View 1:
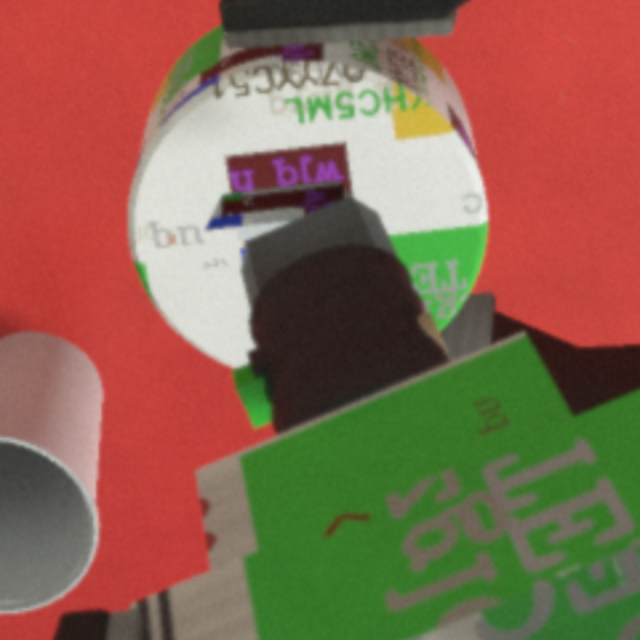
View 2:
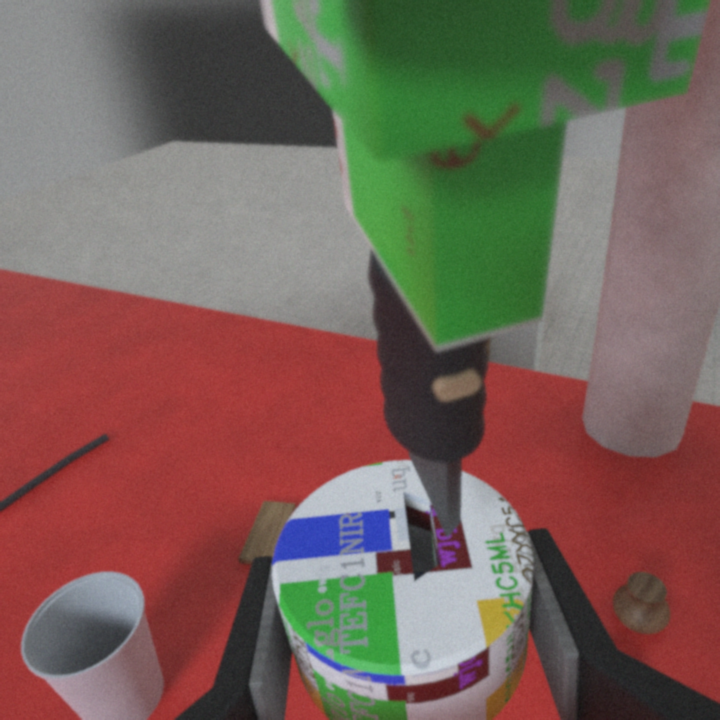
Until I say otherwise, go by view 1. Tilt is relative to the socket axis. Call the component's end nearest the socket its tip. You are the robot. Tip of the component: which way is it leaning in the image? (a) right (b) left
b
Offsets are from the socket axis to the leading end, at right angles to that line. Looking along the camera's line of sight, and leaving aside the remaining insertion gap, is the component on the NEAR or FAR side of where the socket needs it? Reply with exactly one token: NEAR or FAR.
NEAR
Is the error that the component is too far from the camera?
No
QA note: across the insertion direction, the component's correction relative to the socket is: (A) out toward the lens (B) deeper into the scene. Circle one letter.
B
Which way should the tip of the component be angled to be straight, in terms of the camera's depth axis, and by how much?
Toward the camera, 1.7°
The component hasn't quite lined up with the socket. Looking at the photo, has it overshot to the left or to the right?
It has overshot to the right.
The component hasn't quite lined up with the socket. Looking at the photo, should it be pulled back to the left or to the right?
It should be pulled back to the left.
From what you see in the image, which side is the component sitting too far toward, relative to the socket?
The right
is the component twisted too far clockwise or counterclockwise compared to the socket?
counterclockwise
